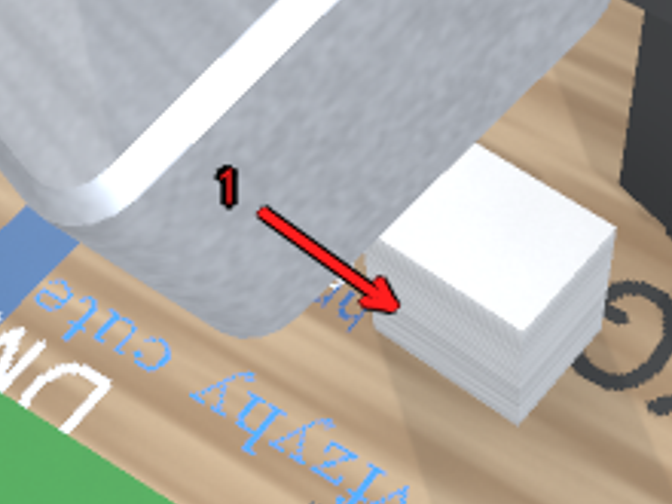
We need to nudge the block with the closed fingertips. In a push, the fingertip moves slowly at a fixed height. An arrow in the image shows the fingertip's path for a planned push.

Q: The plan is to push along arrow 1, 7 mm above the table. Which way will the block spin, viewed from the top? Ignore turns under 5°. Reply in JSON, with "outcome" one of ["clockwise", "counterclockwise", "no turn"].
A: {"outcome": "counterclockwise"}

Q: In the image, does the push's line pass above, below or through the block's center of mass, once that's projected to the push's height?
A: Below it

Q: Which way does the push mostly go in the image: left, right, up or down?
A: right

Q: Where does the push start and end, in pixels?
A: From [263, 212] to [392, 306]
